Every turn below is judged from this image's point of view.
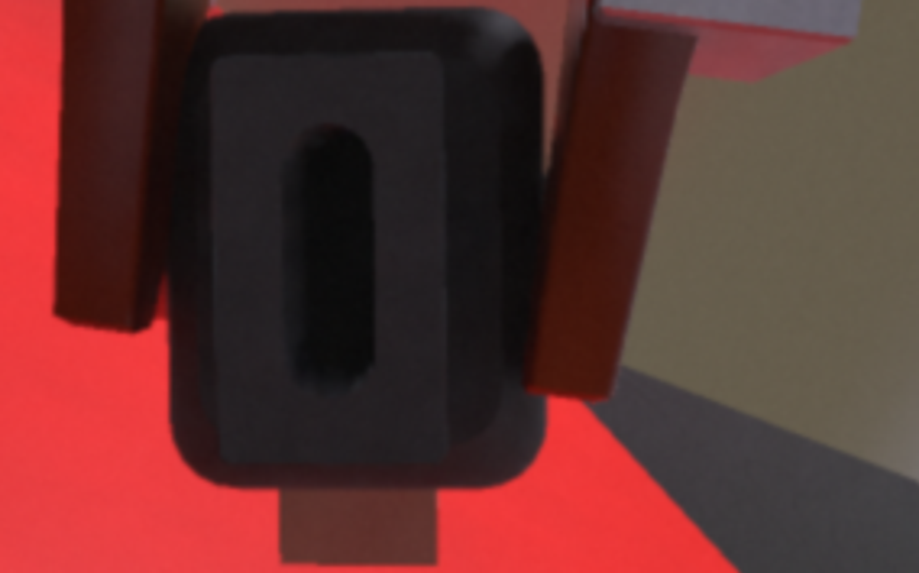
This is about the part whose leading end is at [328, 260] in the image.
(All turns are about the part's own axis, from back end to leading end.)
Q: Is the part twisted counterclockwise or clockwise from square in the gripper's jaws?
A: Counterclockwise
